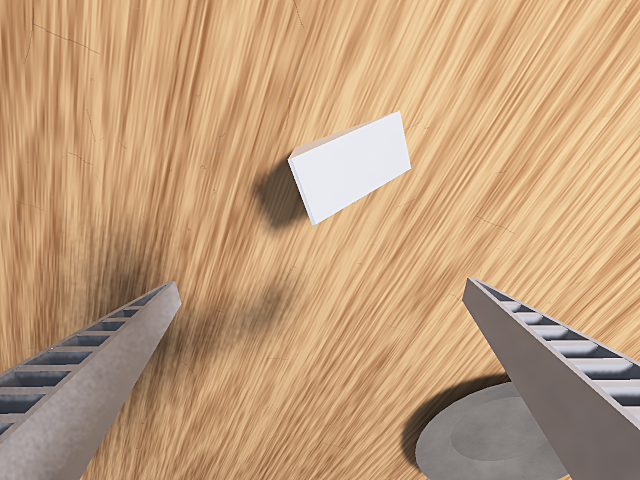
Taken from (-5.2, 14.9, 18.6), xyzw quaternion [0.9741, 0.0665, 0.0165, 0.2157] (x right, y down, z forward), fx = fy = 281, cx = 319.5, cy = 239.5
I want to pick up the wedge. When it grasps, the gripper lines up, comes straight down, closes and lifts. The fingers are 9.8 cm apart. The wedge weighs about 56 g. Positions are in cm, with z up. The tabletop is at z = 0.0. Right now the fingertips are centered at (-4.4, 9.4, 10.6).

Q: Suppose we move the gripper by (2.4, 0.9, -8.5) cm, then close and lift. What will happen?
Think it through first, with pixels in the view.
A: Open fingertips: (281, 202) and (442, 200)
Their height above the table: 2.1 cm
Way in: clear.
The fingers overlap it by 2.7 cm from their tips.
They meet a corner or a slope.
That's too steep for friction to hold.
Answer: It slips out as the fingers close.

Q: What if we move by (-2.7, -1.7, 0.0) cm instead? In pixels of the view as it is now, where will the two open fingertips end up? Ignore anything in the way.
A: (104, 322) and (375, 319)
